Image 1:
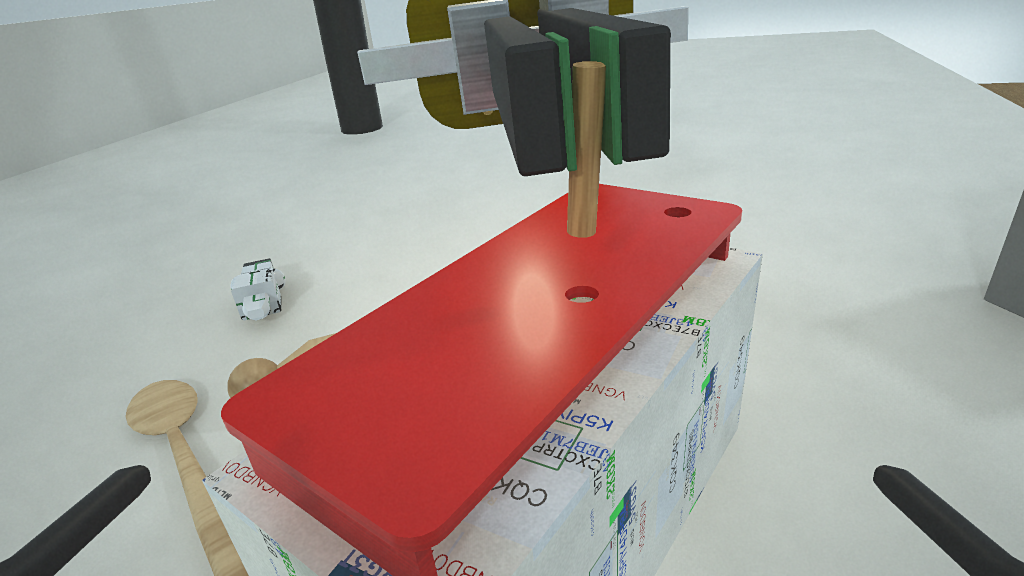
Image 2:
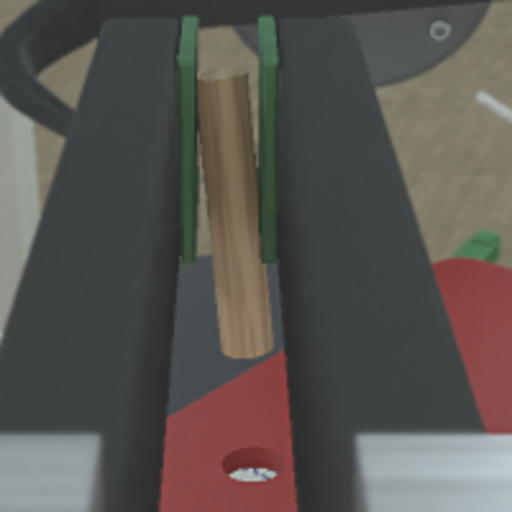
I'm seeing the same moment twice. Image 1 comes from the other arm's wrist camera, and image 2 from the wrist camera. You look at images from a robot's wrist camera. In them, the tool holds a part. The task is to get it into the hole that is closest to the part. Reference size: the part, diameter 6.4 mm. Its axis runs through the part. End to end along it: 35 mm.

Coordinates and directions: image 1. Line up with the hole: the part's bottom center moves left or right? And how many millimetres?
0.3 mm left
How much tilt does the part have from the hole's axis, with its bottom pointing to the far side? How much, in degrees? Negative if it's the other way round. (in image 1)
2
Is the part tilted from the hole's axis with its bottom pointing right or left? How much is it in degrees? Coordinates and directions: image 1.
4 degrees left
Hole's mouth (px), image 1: [581, 293]
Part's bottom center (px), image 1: [581, 231]
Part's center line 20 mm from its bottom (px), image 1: [585, 141]
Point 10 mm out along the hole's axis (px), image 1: [580, 255]
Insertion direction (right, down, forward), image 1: [0.08, 0.87, 0.49]
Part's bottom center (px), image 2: [247, 347]
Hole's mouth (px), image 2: [252, 463]
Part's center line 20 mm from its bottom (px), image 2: [232, 192]
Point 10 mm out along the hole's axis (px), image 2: [250, 393]
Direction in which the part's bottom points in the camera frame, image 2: [0.09, 0.96, 0.26]
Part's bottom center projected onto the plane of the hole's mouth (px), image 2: [251, 462]
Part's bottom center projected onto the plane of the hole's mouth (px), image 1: [583, 294]
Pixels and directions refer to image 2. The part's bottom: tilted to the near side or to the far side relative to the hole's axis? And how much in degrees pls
3 degrees to the near side
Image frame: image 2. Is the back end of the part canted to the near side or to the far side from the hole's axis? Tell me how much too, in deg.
3 degrees to the far side
